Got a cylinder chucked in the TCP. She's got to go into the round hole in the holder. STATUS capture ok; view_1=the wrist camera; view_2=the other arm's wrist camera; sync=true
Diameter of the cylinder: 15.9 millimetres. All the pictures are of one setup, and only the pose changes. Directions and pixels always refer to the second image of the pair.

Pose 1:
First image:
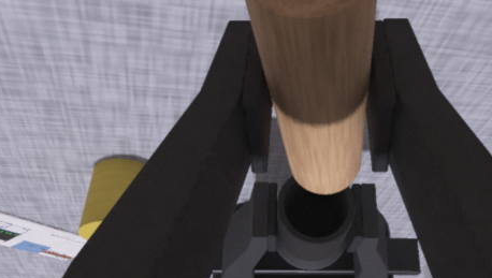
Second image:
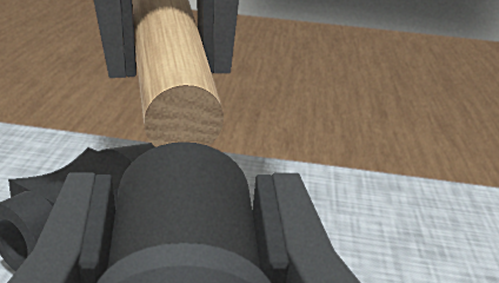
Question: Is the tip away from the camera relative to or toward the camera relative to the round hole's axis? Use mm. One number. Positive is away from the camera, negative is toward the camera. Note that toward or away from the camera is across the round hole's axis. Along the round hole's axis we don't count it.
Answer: 2.4
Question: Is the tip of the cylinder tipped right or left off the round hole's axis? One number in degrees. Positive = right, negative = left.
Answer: 6.3
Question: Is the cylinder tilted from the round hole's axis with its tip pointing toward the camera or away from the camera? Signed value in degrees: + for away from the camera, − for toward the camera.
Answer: 1.3
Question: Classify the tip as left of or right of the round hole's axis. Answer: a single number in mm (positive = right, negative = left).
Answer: 0.0
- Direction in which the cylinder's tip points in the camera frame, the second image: [0.11, 0.69, -0.72]

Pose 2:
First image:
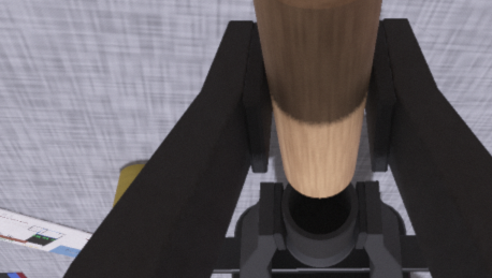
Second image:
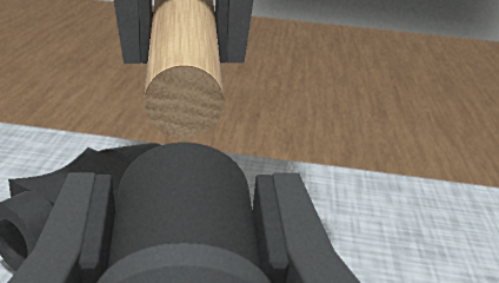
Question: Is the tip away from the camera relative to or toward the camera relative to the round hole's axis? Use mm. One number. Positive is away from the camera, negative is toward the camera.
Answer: 0.0
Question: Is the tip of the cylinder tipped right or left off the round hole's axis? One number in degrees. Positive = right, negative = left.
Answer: 0.0
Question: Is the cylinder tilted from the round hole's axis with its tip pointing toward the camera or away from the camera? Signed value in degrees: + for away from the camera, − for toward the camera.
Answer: 0.0
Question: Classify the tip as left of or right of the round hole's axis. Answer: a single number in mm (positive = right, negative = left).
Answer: 0.0
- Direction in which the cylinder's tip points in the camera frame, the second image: [0.00, 0.68, -0.74]

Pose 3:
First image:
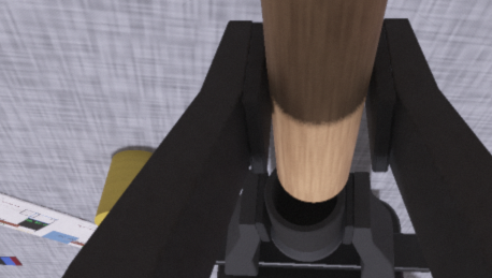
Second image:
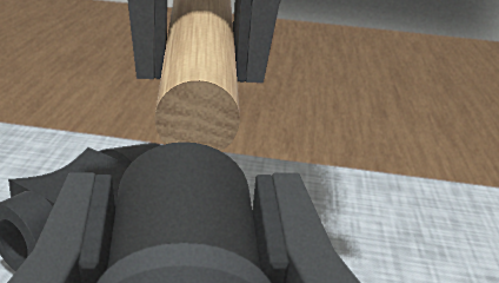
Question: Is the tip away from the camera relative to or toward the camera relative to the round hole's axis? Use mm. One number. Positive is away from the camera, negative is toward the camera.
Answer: -1.0
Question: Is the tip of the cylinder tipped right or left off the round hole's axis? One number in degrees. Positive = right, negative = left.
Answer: -2.1
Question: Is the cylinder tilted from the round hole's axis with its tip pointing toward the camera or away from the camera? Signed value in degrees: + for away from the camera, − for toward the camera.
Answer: -2.0
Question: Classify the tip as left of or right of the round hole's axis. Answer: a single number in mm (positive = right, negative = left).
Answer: 2.5
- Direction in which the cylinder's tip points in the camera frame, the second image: [-0.04, 0.65, -0.76]

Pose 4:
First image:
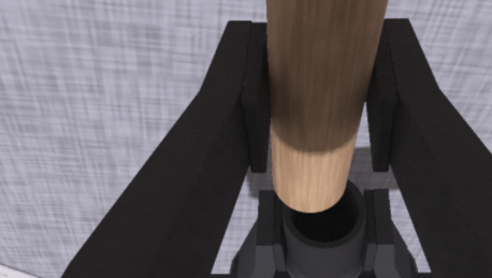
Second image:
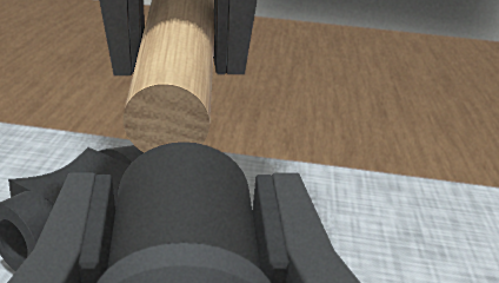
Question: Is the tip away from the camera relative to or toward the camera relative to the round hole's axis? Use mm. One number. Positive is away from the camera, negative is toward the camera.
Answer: -1.7
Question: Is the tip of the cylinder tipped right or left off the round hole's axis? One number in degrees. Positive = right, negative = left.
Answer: -3.4
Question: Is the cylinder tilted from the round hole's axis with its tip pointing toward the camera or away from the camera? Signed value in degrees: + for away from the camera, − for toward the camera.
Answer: 2.9
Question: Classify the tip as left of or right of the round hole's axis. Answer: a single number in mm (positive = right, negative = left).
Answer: -3.3
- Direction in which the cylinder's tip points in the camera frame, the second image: [-0.06, 0.71, -0.70]

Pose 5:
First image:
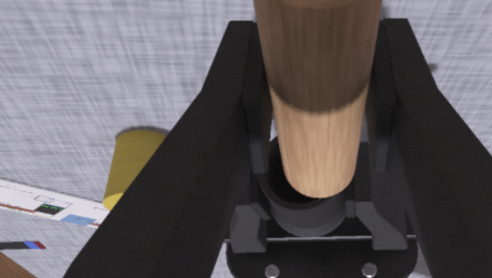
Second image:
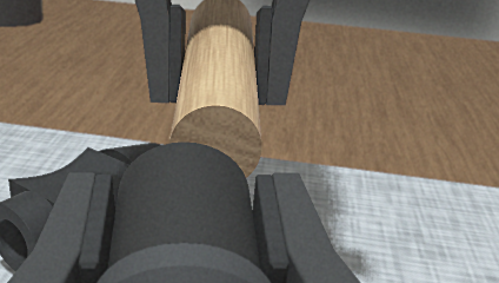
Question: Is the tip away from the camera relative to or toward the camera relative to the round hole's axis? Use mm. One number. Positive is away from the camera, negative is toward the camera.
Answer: -1.8
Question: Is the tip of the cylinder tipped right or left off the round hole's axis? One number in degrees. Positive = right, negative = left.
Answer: -3.5
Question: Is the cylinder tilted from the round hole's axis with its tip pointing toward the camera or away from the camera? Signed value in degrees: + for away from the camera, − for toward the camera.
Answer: -4.1
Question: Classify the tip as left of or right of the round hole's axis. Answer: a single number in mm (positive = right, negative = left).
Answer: 5.5
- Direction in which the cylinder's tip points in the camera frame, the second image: [-0.06, 0.62, -0.78]

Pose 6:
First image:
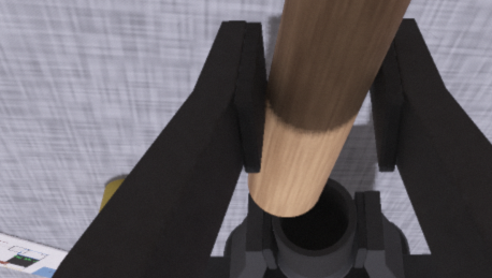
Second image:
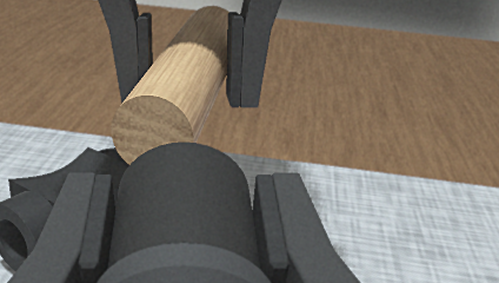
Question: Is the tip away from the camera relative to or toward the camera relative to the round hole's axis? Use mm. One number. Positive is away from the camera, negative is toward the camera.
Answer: 1.2
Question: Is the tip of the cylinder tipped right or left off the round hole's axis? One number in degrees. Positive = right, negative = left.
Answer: -12.5
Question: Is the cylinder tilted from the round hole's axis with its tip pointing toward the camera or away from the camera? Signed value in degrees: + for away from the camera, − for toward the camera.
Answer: -5.7
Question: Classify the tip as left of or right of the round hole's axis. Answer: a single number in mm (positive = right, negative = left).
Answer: -5.9
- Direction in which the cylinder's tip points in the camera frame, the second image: [-0.21, 0.58, -0.79]
